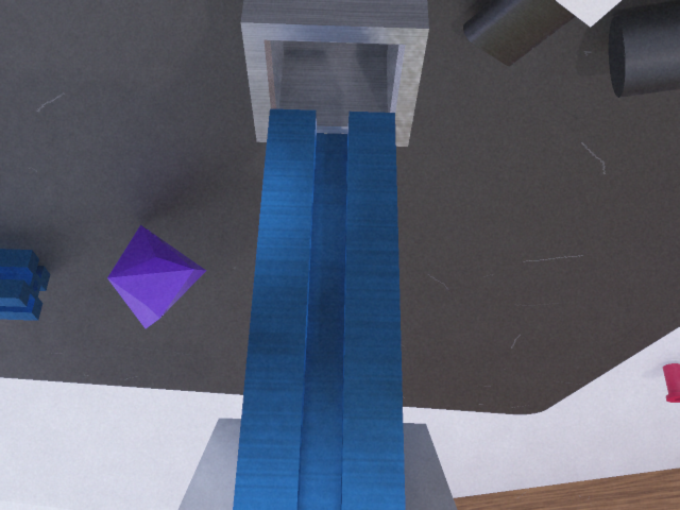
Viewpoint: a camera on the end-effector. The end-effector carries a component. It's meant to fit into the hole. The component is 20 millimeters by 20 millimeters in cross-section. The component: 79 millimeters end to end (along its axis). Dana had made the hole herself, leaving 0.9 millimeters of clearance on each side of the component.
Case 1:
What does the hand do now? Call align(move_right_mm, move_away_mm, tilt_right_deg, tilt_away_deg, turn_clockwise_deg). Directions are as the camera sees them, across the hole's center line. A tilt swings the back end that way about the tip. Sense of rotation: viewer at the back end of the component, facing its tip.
align(0.0, 0.0, 0, 0, 0)
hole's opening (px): (333, 91)
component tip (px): (331, 149)
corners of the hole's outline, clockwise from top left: (269, 44), (399, 48), (388, 131), (277, 128)
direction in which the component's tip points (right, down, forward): [0.02, -0.87, 0.49]
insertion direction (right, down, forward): [0.02, -0.87, 0.49]
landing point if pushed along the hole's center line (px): (333, 91)
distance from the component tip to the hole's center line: 0.0 mm
